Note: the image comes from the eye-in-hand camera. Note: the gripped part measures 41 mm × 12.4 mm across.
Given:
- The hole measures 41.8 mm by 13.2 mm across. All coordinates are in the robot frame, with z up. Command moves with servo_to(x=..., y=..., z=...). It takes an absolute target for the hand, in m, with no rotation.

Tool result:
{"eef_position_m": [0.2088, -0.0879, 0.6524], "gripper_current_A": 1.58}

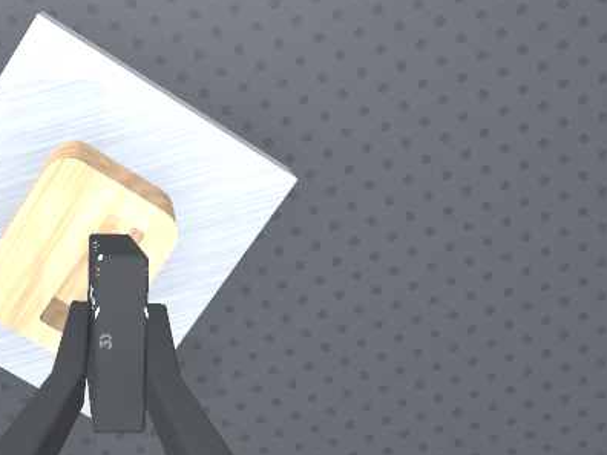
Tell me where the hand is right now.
[0.2088, -0.0879, 0.6524]
